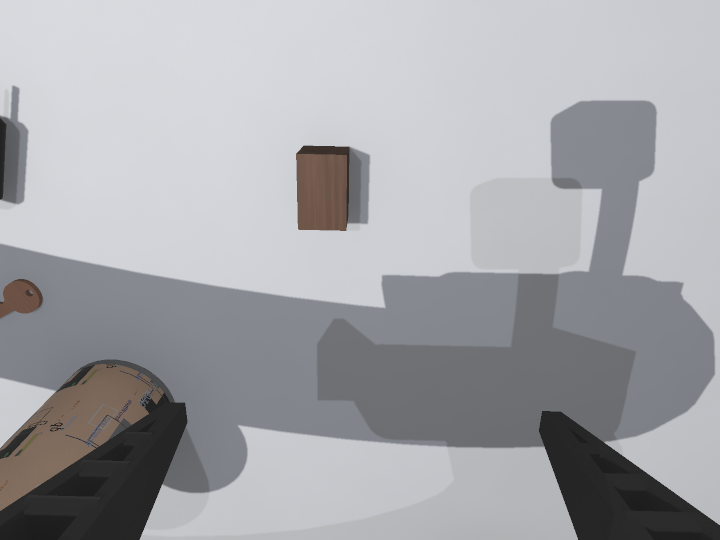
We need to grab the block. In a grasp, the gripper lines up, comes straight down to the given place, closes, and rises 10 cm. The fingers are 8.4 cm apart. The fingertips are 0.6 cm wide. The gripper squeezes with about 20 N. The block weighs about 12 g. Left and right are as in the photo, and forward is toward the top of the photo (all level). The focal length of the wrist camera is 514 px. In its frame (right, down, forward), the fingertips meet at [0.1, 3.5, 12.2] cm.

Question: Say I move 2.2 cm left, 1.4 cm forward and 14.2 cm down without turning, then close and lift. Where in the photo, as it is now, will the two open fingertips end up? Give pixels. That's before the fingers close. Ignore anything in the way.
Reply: [235, 207] and [408, 211]

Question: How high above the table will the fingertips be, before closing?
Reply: 0.8 cm

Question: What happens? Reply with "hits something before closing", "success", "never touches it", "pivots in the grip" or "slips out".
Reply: success

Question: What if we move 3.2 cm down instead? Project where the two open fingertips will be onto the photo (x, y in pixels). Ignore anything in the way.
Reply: [222, 346] and [506, 352]

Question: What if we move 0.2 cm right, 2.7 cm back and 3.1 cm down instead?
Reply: [234, 424] and [504, 431]

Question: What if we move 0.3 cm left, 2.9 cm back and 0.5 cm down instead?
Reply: [194, 491] and [508, 499]

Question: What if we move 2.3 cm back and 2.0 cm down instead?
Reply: [218, 437] and [508, 444]

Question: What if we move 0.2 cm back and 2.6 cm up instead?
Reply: [143, 504] and [580, 516]
